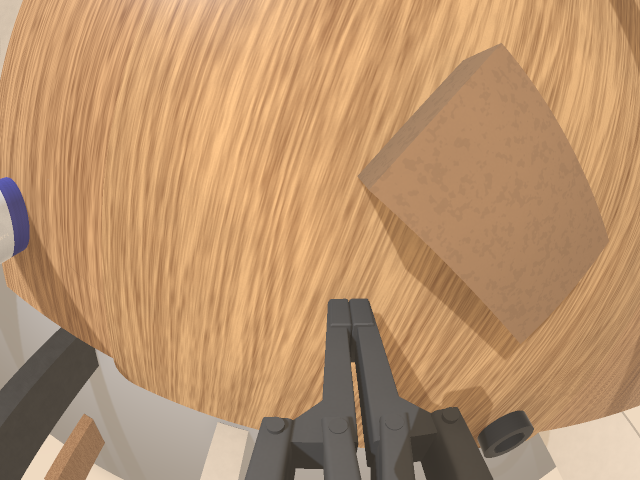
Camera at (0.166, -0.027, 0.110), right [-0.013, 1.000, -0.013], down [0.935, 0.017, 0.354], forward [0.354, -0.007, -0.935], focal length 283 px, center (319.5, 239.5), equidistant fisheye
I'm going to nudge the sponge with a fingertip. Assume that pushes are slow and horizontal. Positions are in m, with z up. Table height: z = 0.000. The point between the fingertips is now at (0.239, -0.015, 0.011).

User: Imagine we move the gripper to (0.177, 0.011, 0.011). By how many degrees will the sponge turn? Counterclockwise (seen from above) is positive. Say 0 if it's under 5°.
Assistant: -24

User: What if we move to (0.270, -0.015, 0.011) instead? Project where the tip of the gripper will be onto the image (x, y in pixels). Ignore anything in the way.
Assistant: (343, 367)

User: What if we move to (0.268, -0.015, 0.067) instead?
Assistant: (351, 468)

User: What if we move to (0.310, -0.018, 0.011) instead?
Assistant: (334, 412)
